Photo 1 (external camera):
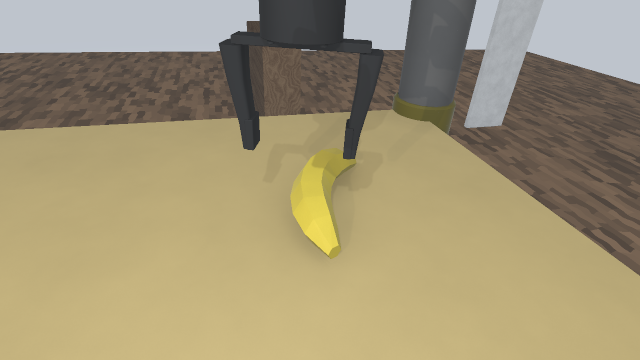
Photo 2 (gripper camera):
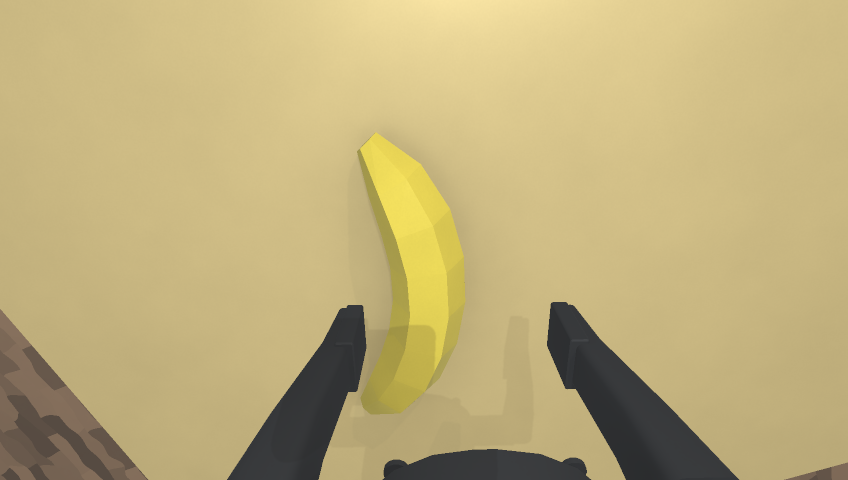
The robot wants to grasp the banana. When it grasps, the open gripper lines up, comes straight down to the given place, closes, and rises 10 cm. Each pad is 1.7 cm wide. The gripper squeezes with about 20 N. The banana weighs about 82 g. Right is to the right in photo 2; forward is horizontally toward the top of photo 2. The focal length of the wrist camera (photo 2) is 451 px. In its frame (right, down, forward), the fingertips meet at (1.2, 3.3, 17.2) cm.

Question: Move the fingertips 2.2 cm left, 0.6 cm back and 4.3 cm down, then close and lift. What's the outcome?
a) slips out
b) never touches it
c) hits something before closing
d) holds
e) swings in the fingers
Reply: d

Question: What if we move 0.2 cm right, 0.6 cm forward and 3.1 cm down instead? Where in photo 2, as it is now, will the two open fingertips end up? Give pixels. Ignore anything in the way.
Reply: (377, 276) and (536, 274)

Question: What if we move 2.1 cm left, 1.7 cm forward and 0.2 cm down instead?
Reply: (307, 284) and (494, 281)
